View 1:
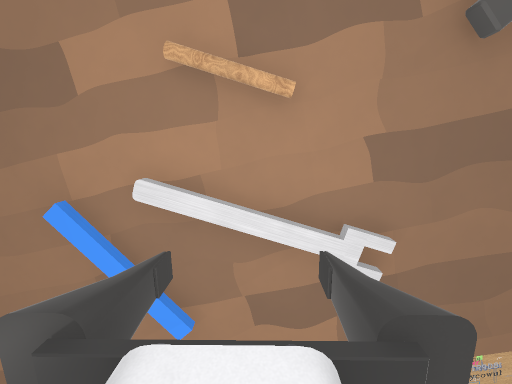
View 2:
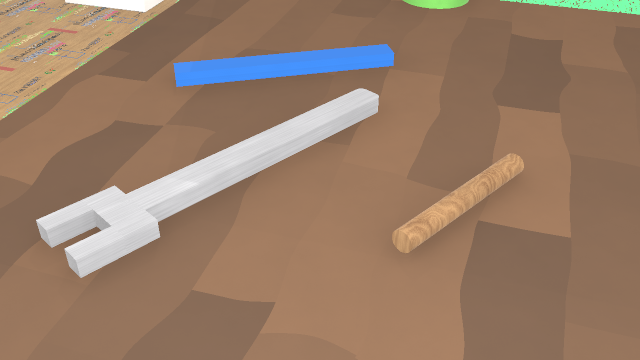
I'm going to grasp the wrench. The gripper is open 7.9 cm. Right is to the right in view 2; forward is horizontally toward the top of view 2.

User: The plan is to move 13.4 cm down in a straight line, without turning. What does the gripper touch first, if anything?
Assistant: Nothing
